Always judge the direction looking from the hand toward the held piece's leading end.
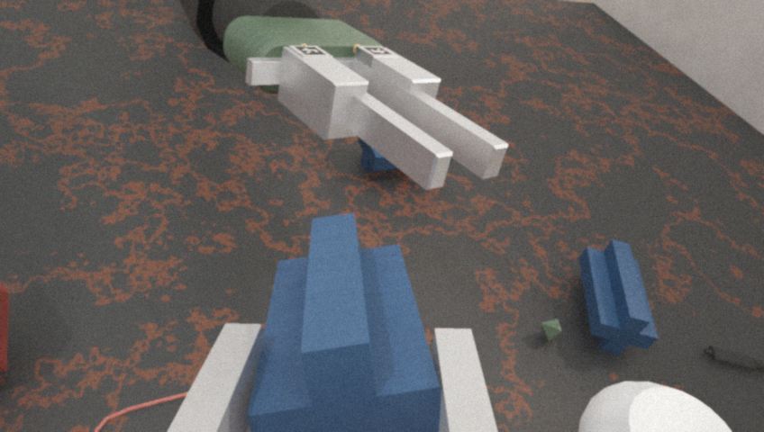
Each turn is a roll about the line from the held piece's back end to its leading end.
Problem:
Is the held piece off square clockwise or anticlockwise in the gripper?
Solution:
anticlockwise
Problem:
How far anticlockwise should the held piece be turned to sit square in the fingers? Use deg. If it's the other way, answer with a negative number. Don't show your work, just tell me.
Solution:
-7
